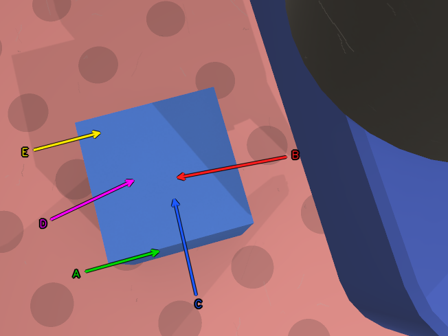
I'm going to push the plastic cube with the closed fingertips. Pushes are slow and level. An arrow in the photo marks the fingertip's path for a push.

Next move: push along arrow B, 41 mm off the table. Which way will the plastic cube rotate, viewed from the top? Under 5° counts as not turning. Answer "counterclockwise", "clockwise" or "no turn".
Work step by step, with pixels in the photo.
The push goes from (285, 157) to (178, 177).
In the photo, it goes mostly left.
The center of mass is at (169, 186). Projected to the push's height, it's at (166, 180).
The push's line passes through the center of mass.
Pushing left, through the center of mass, slides it with almost no turn.
Answer: no turn
